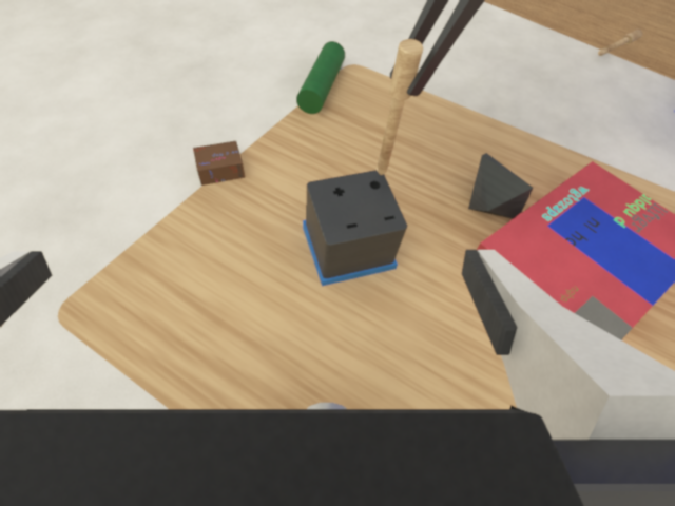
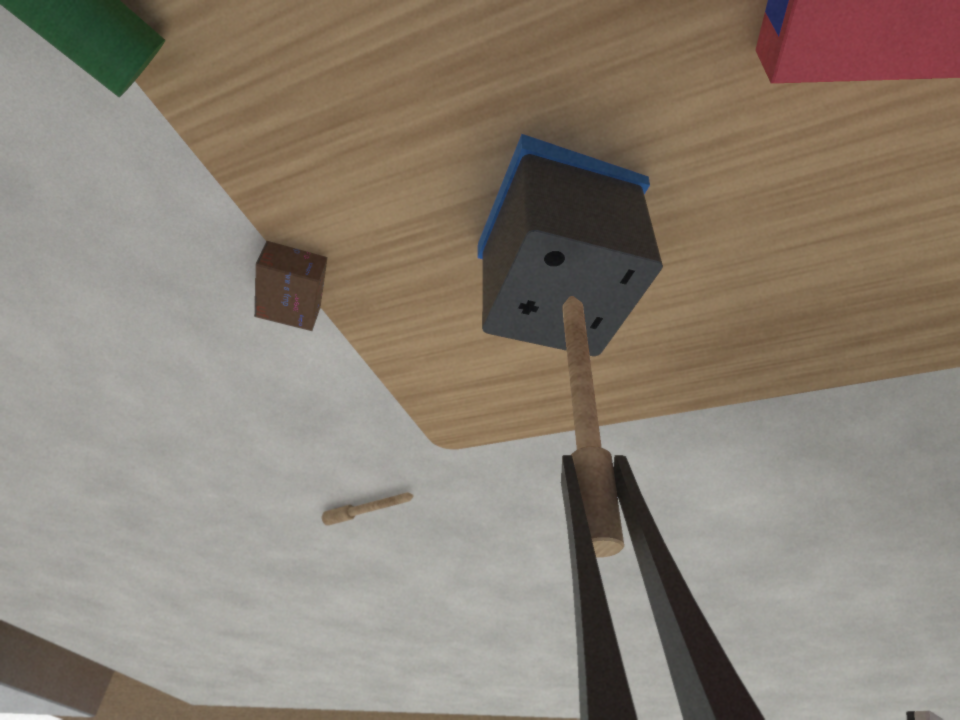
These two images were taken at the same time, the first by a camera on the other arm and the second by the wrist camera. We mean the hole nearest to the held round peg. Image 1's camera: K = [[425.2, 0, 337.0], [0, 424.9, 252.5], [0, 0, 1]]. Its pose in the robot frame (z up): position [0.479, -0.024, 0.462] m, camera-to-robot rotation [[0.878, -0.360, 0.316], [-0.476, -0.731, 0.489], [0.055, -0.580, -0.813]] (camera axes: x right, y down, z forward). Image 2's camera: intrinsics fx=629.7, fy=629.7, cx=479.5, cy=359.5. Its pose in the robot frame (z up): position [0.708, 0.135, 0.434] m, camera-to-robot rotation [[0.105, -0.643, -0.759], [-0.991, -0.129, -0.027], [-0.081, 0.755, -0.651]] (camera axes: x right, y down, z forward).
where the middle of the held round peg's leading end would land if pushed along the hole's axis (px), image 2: (567, 263)
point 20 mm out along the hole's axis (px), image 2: (559, 307)
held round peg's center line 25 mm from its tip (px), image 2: (579, 367)
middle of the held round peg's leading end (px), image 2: (571, 298)
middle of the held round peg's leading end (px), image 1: (380, 173)
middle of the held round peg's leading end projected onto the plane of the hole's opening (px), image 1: (376, 191)
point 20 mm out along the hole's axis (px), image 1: (380, 160)
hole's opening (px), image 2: (554, 258)
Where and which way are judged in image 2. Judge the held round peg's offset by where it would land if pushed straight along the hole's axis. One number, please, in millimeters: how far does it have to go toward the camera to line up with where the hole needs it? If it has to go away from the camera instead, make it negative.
+2.5 mm
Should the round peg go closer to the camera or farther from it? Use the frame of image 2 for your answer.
Closer
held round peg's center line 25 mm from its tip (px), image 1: (389, 138)
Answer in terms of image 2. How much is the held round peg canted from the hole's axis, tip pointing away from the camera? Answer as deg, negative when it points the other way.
0
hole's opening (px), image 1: (375, 185)
